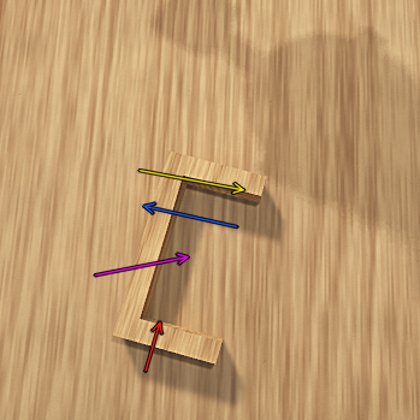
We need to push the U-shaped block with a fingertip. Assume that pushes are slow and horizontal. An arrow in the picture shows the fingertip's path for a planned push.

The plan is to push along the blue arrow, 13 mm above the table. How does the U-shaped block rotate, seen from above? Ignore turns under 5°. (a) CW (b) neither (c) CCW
c
